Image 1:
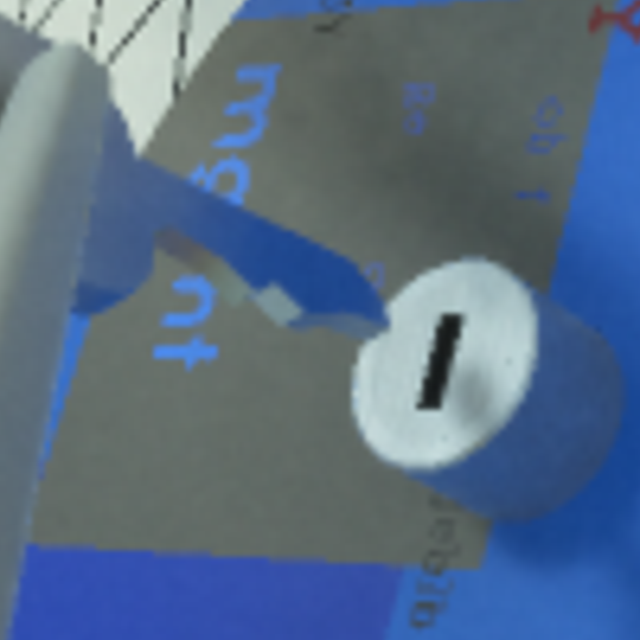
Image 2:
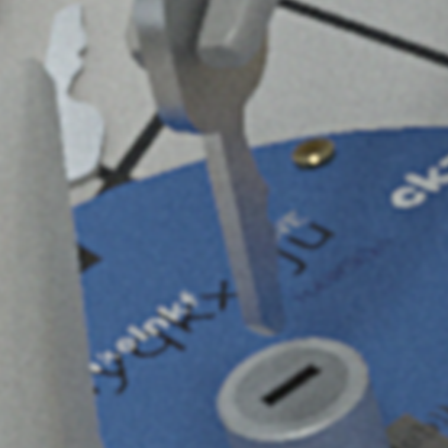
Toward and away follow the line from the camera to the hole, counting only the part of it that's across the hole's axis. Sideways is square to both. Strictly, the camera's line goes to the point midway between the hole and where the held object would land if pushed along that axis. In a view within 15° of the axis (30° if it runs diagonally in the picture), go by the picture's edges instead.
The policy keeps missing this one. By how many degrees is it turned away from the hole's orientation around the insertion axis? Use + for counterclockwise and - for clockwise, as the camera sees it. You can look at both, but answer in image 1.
29°
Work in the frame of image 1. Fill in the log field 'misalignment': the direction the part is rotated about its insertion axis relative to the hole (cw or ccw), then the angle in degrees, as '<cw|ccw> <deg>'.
ccw 29
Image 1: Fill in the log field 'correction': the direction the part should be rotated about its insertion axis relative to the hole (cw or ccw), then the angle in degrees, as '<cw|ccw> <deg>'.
cw 29
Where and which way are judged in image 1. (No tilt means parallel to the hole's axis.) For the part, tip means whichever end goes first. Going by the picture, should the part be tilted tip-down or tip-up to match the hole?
tip-down
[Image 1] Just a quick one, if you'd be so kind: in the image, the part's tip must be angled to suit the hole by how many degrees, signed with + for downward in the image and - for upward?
+5°
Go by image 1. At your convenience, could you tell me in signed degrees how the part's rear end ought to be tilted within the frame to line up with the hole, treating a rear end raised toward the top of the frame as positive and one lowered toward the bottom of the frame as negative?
+5°
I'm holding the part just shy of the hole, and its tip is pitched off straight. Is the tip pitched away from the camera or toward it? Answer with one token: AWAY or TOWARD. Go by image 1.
AWAY
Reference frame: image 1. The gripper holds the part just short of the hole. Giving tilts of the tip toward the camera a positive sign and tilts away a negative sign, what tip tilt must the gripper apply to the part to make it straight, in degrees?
+3°
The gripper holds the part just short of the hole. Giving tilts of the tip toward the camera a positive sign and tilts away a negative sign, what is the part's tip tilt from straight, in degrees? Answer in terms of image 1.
-3°
